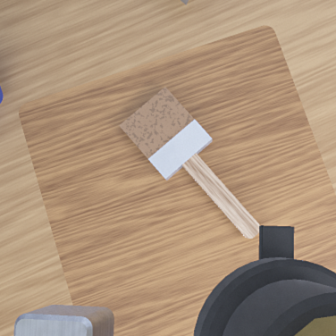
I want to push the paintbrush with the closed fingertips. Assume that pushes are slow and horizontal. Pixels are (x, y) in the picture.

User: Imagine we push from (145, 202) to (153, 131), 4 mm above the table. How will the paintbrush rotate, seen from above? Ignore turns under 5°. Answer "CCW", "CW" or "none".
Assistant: CW
